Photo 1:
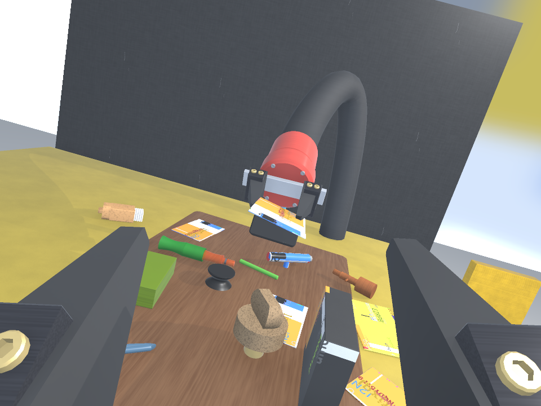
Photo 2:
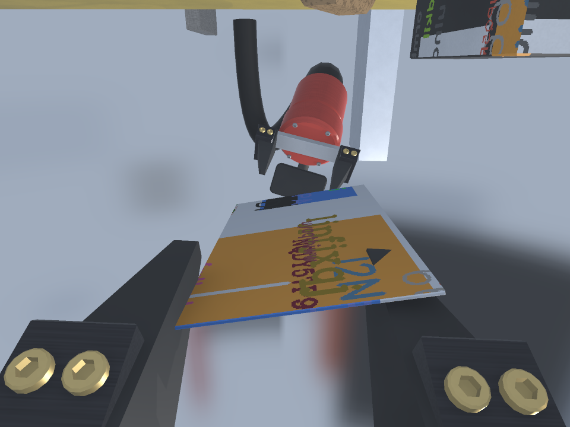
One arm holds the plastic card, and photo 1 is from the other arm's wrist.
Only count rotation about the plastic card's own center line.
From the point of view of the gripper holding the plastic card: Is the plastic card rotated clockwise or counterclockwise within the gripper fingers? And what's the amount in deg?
Counterclockwise, 12°
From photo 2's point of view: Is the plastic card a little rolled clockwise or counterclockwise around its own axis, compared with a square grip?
Counterclockwise
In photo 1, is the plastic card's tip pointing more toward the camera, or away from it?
Toward
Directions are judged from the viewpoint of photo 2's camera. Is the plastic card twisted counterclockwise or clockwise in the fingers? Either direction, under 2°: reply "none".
Counterclockwise
